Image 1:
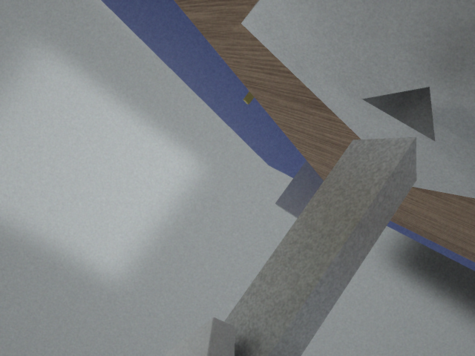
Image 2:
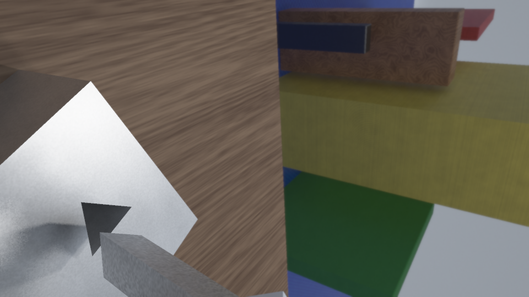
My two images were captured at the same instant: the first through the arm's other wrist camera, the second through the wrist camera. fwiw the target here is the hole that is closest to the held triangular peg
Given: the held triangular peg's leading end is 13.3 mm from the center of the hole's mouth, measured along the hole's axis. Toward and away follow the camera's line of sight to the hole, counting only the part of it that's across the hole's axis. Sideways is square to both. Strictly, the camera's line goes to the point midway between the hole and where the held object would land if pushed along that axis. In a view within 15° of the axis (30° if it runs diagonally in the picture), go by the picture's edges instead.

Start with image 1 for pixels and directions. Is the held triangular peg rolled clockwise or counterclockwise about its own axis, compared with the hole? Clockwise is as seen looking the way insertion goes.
clockwise
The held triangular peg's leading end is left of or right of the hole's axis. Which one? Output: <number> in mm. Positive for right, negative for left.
+3.3
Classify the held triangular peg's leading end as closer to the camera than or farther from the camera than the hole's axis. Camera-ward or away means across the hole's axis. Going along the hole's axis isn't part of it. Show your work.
Image 1: tip at (393, 153), hole at (406, 110)
Image 2: tip at (115, 248), hole at (102, 221)
Let g be the gap along the axis, d the offset away from image 1's camera, and s the offset to the right in image 1
s ≈ 3.3 mm
In image 1 it looks 9.2 mm out along the axis: 0.88 g + 0.48 d - 0.01 s = 9.2
In image 2 it looks 5.9 mm across the axis (down is positive): -0.92 d + 0.4 s = 5.9
Solving: g = 13.2 mm, d = -5.0 mm
So: closer
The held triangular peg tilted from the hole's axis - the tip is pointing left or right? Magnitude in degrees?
left, 1 degree
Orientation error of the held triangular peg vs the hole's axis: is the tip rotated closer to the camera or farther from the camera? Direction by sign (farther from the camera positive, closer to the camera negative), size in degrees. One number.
+5
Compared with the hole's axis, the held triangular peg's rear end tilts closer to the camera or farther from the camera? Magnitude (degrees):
closer, 5 degrees
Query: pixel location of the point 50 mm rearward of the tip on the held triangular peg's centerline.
(267, 338)
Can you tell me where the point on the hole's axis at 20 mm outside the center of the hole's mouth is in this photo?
(360, 174)
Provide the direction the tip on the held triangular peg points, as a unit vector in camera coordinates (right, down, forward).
[0.60, -0.79, 0.13]
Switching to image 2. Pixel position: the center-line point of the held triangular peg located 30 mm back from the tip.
(176, 290)
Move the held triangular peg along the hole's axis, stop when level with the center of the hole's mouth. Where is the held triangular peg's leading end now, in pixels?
(91, 236)
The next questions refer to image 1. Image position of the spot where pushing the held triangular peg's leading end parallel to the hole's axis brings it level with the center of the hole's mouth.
(425, 107)
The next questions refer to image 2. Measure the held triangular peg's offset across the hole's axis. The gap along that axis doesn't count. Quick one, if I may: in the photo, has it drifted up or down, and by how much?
Down, 5.9 mm
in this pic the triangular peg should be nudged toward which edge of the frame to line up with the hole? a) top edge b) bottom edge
a
